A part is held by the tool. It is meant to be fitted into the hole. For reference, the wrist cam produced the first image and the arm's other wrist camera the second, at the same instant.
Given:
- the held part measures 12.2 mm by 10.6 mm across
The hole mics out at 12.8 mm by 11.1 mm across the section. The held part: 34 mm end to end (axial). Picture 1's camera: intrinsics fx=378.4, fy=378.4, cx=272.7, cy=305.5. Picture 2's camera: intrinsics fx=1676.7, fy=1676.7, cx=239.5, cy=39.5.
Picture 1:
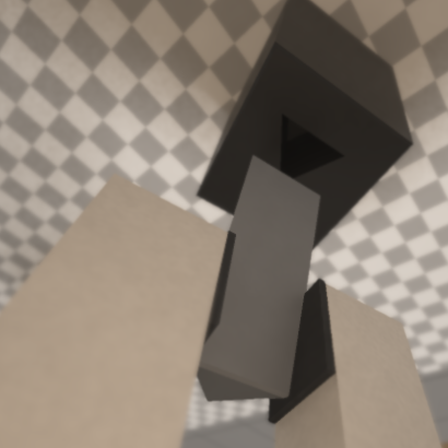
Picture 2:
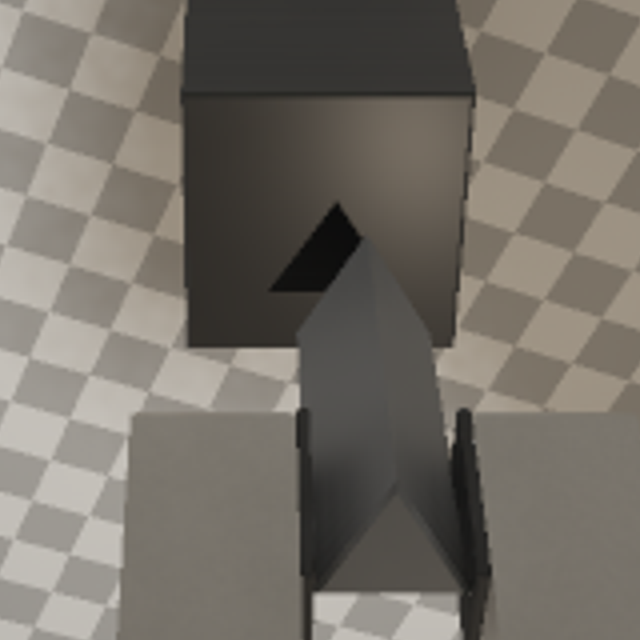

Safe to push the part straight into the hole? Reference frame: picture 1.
No. Swing the part's rear end 3° to the right and 6° nearer to the camera, pivoting on its tip. Shift the part 3.3 mm to the right and 1.9 mm nearer to the camera. Then slide it straight in.
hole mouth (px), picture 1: (302, 153)
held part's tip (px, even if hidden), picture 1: (276, 189)
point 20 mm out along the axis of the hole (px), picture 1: (293, 225)
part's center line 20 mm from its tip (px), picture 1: (252, 287)
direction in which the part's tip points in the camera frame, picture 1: [0.16, -0.82, 0.55]
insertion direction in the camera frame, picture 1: [0.11, -0.76, 0.64]
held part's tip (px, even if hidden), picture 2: (364, 298)
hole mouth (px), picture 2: (334, 261)
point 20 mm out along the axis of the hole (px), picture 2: (345, 407)
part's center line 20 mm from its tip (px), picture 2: (379, 436)
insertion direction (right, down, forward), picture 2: [0.00, -0.52, 0.85]
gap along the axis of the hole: 9.1 mm
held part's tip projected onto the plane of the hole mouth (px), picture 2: (358, 236)
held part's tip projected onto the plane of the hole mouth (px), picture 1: (282, 160)
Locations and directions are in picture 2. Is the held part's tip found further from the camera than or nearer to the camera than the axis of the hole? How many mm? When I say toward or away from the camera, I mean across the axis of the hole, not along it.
nearer, 2.9 mm
